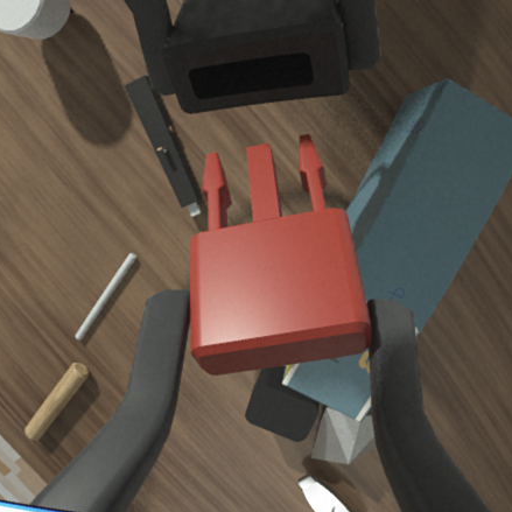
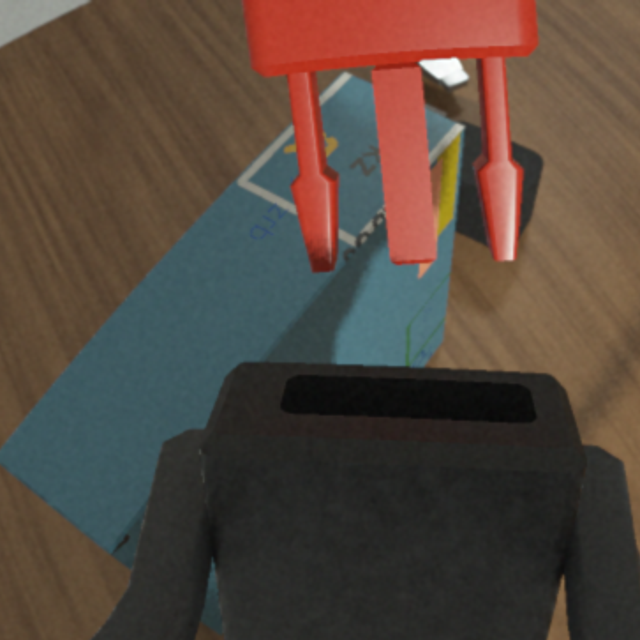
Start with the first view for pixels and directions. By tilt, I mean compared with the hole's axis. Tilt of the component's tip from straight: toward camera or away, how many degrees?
Toward, 4°
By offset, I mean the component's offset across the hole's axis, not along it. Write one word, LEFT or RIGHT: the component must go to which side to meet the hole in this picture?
LEFT
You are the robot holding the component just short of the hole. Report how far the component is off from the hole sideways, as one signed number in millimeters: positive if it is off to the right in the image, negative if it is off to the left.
+3.0 mm
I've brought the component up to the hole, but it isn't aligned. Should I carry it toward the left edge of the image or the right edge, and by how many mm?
The left edge, 3.0 mm
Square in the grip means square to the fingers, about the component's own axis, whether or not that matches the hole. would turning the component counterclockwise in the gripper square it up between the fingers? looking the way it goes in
no
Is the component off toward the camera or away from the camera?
away from the camera
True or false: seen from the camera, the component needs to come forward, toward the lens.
True
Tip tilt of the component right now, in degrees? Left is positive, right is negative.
+7°
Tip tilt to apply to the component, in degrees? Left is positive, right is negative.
-7°
